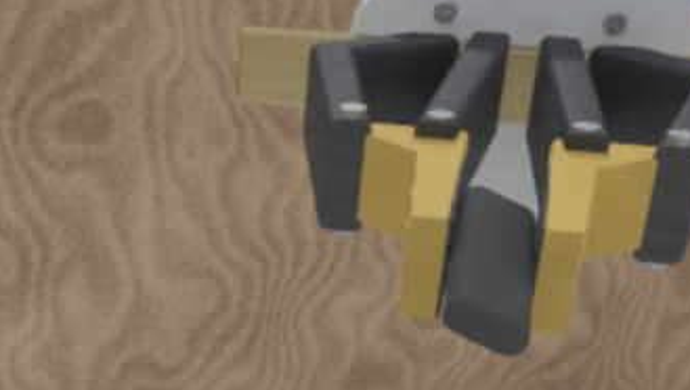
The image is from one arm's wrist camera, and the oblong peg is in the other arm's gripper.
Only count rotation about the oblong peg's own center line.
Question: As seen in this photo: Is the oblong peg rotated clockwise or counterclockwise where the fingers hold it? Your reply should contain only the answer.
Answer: Clockwise
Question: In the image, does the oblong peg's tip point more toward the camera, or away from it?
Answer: Toward
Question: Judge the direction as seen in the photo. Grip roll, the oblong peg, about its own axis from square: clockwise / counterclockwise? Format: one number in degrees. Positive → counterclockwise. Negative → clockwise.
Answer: -23.7
